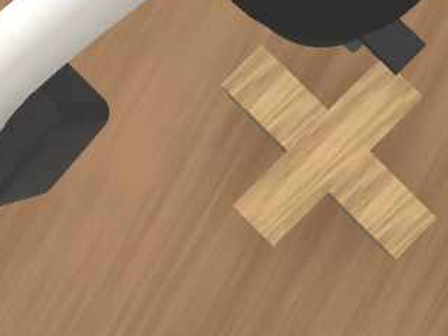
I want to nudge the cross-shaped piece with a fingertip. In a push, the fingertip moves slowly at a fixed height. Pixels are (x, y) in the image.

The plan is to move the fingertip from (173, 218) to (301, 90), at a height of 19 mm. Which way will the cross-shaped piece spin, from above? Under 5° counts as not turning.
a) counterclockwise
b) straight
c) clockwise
c
